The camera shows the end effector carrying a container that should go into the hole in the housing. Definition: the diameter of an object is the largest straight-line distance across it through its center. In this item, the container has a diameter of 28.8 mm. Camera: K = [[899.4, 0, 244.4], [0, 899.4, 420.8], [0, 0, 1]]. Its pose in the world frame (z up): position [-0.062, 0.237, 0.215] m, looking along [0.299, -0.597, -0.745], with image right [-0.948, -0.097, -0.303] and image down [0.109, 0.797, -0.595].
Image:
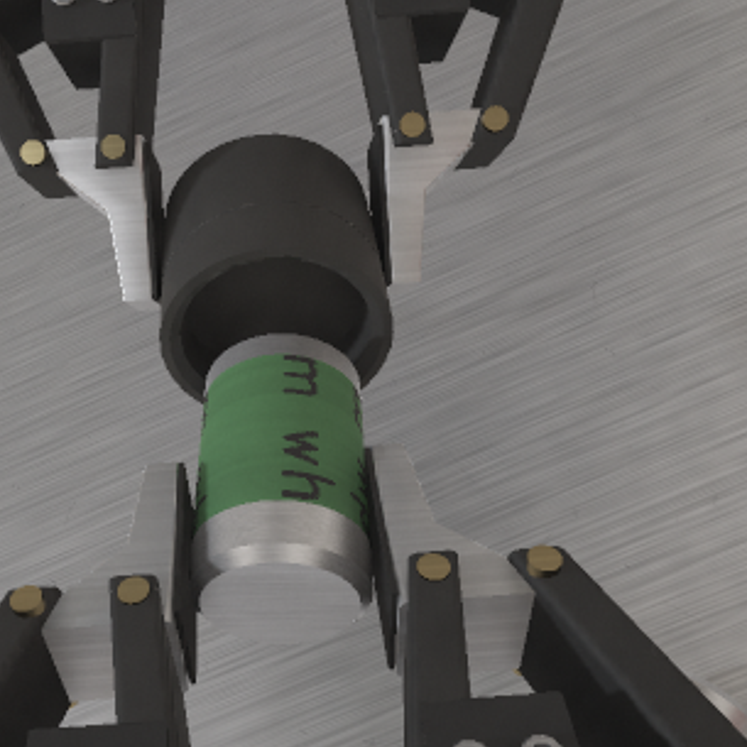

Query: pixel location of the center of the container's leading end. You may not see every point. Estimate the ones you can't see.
[282, 382]

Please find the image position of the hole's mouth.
[276, 342]

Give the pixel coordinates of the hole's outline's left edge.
[181, 351]

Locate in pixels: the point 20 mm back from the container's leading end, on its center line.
[281, 465]

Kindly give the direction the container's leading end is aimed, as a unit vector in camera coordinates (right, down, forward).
[0.04, -0.75, 0.66]

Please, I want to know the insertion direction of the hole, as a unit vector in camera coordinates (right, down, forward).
[-0.04, -0.74, 0.67]

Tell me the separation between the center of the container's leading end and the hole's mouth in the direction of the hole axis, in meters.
0.0025

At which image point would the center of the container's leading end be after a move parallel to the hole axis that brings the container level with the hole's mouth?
[281, 373]

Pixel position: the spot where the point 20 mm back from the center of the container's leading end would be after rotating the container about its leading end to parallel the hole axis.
[290, 464]

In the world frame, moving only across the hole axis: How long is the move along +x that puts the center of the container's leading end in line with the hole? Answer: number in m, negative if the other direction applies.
-0.0012

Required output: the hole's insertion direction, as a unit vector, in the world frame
[0.15, -0.99, -0.05]

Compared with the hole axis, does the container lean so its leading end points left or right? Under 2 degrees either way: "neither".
right

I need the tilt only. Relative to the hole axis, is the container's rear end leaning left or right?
left

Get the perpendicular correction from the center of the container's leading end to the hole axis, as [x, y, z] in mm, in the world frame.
[-1.2, -0.6, 8.0]

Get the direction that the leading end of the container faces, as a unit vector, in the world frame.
[0.08, -1.00, -0.06]

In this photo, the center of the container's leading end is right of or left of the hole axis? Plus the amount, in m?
0.0004 m right

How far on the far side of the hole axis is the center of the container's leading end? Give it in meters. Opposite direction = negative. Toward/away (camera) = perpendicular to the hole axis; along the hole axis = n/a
0.0081

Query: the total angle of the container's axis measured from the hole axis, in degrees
4
